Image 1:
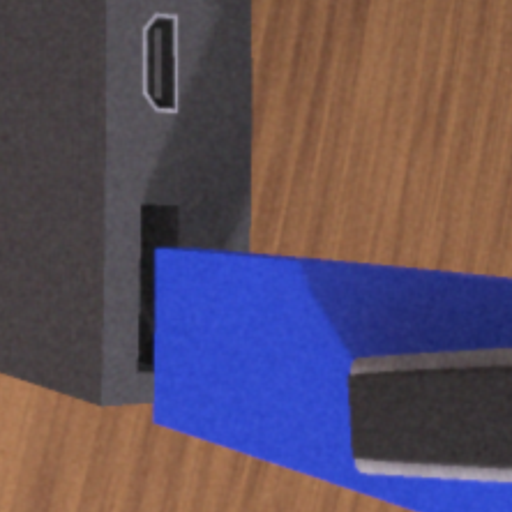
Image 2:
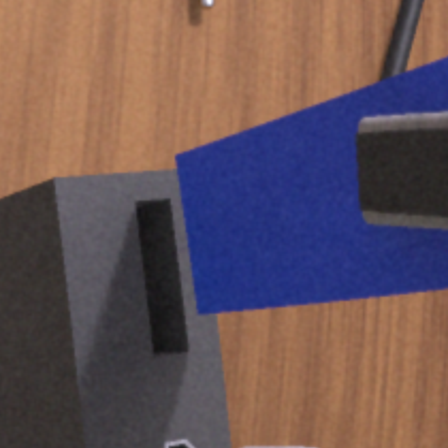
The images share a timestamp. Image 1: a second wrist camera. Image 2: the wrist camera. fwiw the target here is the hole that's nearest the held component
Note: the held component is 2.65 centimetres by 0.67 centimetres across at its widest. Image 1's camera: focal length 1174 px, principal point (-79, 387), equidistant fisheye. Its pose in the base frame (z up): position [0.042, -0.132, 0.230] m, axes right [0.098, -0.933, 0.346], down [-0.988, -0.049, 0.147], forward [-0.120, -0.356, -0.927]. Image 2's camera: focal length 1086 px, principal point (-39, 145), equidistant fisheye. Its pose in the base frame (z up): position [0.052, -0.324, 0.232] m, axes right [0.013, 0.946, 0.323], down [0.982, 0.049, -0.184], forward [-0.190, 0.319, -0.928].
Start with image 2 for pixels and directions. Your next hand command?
Shift the held component 6.1 mm down in the image and 3.6 mm toward the camera. Then guide it straight in.
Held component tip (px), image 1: (173, 335)
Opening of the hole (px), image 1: (158, 288)
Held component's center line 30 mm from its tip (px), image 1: (294, 360)
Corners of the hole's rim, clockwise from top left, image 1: (140, 204), (178, 205), (174, 371), (137, 373)
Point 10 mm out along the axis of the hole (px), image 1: (192, 293)
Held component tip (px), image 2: (203, 232)
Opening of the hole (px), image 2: (162, 277)
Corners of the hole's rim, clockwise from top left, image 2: (134, 201), (170, 198), (189, 352), (153, 358)
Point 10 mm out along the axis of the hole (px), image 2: (192, 272)
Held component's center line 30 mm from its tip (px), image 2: (311, 208)
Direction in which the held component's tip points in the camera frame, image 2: [-0.32, 0.18, 0.93]
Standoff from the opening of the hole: 9.7 mm
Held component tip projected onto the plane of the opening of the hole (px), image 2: (173, 239)
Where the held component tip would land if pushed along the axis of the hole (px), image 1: (140, 328)
